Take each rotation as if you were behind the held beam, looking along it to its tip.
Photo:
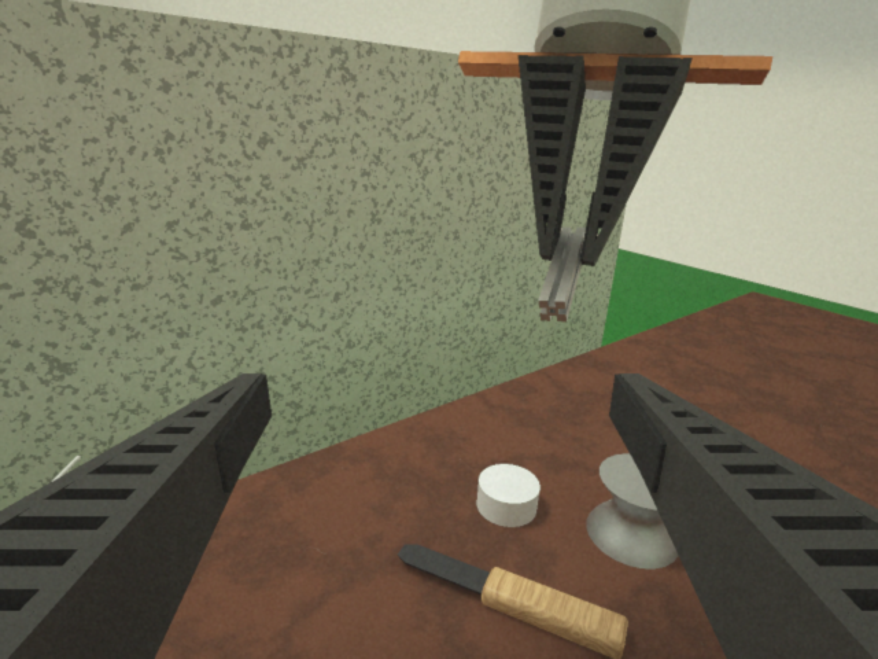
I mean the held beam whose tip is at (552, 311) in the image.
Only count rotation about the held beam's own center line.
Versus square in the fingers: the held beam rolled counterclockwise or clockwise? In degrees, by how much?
Clockwise, 9°
